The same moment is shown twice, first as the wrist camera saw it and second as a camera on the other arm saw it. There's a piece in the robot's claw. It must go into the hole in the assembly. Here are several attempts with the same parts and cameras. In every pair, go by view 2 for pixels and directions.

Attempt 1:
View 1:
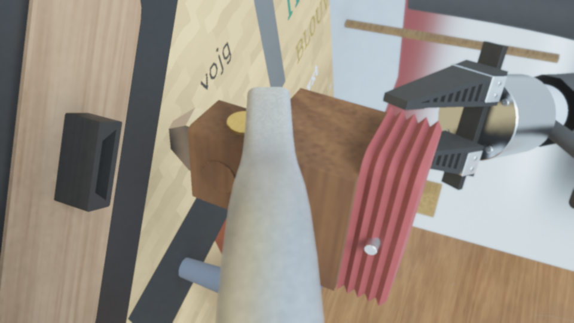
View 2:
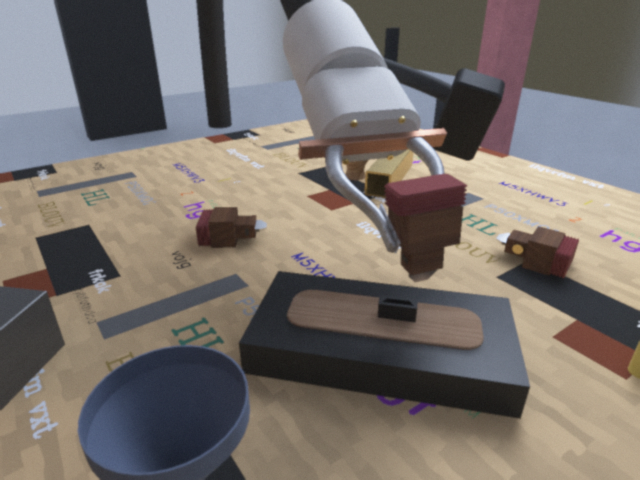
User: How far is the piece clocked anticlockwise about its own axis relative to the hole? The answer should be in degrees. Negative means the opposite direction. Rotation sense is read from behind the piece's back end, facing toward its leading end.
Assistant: 29
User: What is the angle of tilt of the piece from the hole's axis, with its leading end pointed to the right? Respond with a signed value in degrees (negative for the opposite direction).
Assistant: 4
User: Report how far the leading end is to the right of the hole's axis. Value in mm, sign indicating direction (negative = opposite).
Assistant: 12
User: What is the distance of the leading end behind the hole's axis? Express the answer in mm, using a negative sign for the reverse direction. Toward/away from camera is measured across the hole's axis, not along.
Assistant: 0
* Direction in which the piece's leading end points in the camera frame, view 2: [0.06, 0.88, 0.46]

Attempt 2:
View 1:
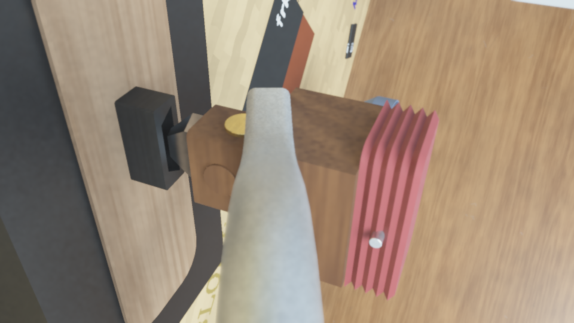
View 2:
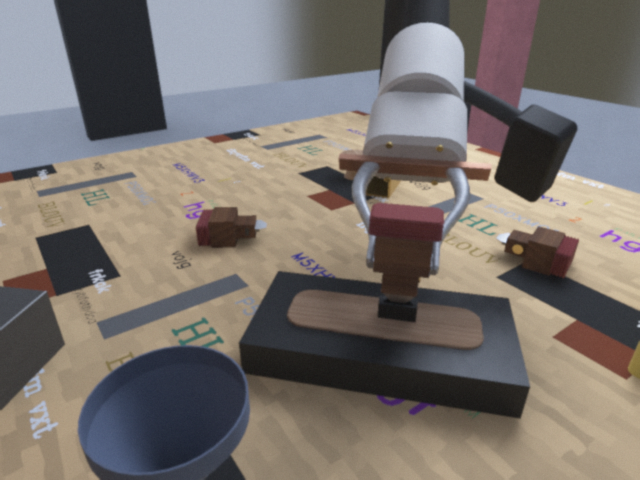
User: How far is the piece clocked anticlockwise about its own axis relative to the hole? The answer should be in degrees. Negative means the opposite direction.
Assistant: 0
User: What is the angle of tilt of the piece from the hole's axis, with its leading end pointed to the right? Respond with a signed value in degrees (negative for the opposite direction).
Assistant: 0
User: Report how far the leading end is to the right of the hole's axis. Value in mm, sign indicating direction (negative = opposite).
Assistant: 0
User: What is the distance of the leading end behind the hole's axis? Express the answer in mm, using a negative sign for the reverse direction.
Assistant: 0
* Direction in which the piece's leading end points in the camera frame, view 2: [0.00, 0.88, 0.48]

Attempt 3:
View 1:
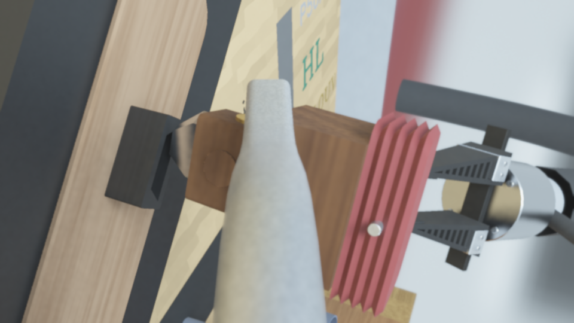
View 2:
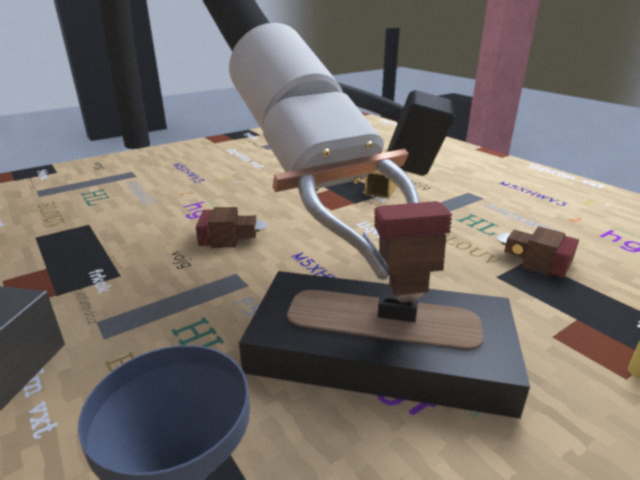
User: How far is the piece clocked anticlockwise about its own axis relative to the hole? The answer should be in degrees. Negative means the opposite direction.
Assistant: 19
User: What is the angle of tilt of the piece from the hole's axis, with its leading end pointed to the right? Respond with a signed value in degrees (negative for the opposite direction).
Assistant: 3
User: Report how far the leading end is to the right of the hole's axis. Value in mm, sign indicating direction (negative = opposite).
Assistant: 6
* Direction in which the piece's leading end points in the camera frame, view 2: [0.04, 0.89, 0.45]

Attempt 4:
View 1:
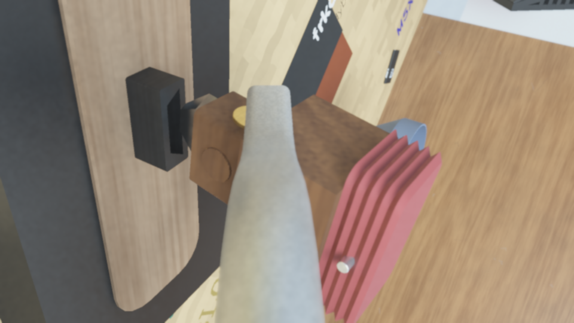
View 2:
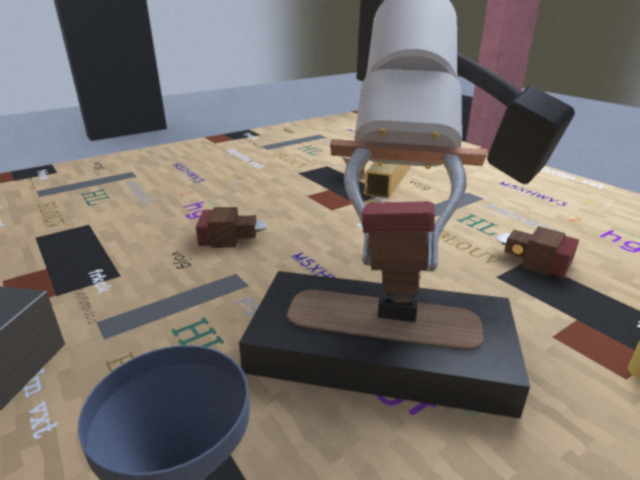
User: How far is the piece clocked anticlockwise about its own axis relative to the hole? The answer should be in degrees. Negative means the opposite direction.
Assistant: 0
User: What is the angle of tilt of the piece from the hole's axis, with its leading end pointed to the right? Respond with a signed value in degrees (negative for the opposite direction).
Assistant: 7
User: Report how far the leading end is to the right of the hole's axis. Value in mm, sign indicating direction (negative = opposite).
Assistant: 2
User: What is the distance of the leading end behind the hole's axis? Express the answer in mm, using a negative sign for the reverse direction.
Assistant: -1
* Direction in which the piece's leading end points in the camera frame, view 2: [0.10, 0.92, 0.38]
